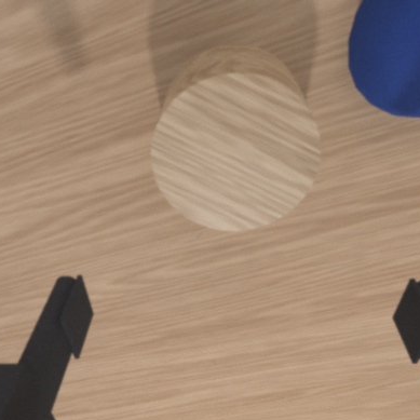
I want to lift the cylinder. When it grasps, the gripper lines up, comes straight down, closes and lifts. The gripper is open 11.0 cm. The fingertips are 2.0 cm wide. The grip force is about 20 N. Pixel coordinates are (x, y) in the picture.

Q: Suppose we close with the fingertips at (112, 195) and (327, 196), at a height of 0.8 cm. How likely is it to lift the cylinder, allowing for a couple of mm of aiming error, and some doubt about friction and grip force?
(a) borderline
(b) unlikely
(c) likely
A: b
